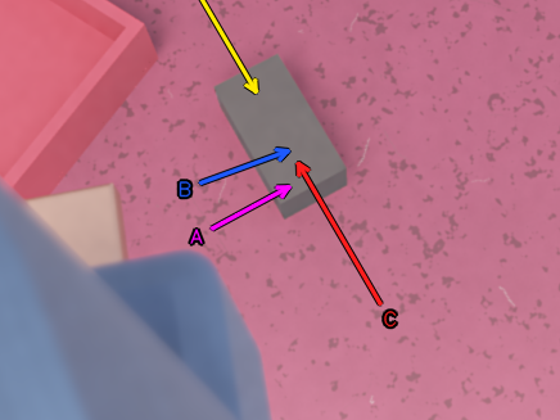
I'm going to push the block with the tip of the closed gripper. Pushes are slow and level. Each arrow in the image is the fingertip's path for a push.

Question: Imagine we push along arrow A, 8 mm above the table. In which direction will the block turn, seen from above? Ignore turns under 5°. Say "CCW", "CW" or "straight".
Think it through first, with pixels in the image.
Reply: The push goes from (212, 228) to (288, 187).
In the image, it goes mostly right.
The center of mass is at (281, 136).
The push's line passes below the center of mass.
Pushing right, below the center of mass, turns it counterclockwise.
Answer: CCW
